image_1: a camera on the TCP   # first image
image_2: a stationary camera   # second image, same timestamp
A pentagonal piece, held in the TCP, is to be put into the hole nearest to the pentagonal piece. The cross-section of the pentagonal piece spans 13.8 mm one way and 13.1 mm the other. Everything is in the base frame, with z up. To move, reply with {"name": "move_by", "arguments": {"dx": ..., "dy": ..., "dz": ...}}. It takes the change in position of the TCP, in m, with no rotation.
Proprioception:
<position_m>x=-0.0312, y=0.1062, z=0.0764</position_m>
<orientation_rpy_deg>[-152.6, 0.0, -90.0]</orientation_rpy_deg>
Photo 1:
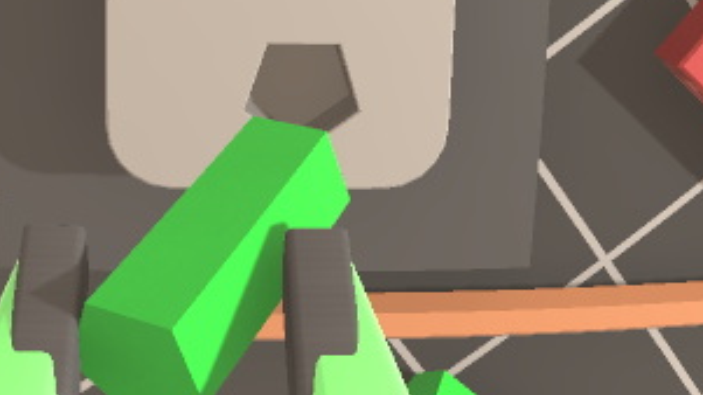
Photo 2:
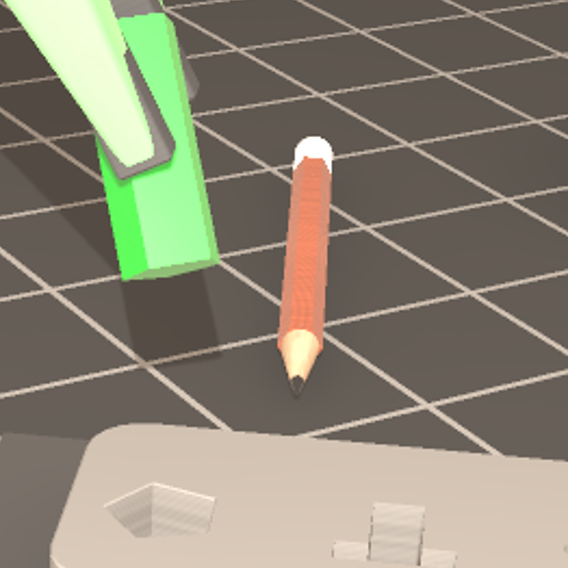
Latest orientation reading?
[-152.6, 0.0, -90.0]
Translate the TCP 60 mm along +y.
{"name": "move_by", "arguments": {"dx": 0.0000, "dy": 0.0600, "dz": 0.0000}}
